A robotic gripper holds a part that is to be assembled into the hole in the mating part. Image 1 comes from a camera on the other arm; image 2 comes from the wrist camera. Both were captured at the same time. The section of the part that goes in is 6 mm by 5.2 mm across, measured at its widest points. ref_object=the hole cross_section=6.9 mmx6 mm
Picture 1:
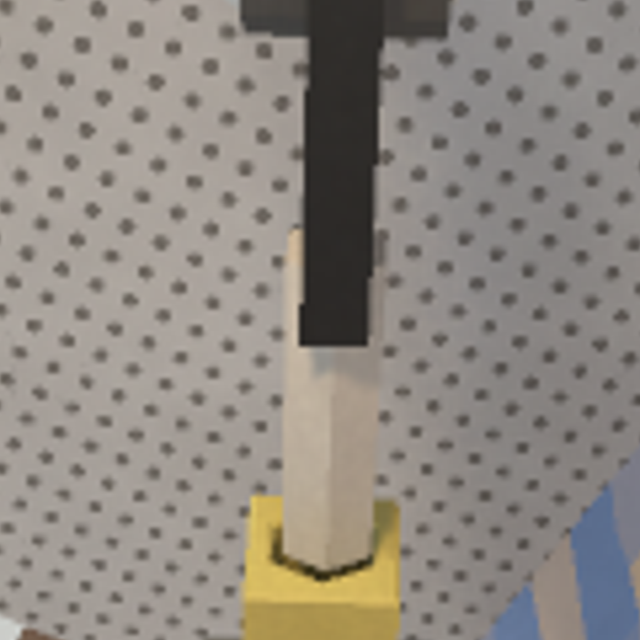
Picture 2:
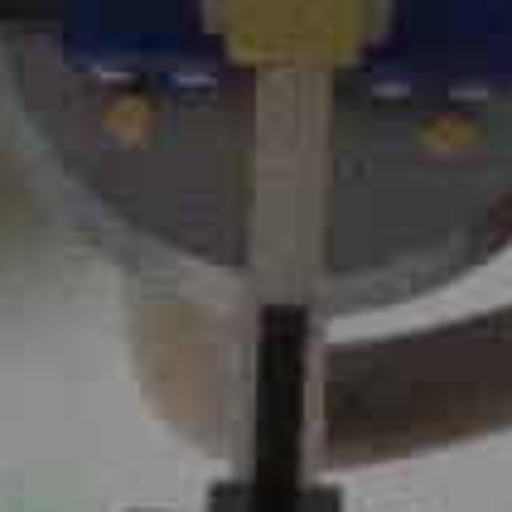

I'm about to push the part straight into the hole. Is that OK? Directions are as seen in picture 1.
Yes. It's lined up and straight, so push it straight in.
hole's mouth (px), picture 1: [323, 543]
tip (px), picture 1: [326, 541]
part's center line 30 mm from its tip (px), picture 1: [344, 45]
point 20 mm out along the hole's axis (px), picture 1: [332, 238]
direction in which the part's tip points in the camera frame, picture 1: [-0.03, 0.74, 0.68]
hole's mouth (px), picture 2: [292, 64]
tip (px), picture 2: [295, 68]
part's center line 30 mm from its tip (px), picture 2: [276, 480]
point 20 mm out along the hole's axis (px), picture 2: [279, 344]
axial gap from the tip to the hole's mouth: 0.3 mm
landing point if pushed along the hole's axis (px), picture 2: [295, 64]
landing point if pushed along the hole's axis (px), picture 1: [326, 545]
